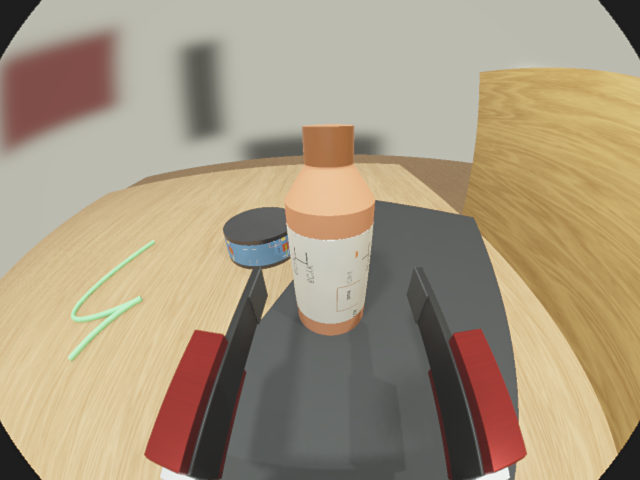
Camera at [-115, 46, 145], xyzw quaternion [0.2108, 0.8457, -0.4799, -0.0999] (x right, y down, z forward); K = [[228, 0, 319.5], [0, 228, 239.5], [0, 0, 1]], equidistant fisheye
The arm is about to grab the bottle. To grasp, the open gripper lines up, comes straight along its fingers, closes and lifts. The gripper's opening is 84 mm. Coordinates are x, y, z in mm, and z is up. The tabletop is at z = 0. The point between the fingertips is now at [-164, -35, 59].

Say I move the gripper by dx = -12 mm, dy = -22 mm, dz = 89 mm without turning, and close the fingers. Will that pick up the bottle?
No.
